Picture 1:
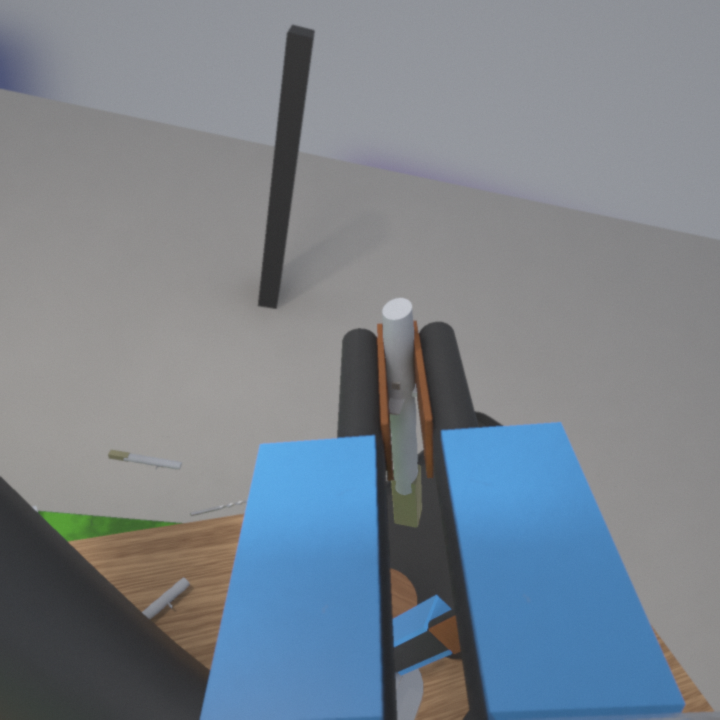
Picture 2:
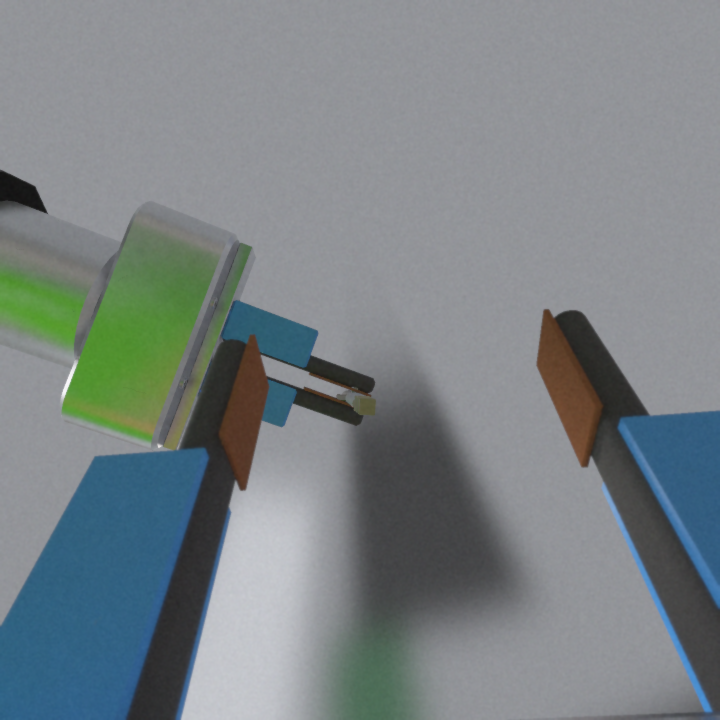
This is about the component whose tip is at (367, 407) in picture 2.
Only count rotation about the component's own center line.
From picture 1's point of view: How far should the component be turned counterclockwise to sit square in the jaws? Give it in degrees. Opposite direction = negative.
16
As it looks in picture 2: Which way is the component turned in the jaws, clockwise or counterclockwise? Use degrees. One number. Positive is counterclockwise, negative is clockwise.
16
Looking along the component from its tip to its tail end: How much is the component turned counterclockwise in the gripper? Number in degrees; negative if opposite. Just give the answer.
16
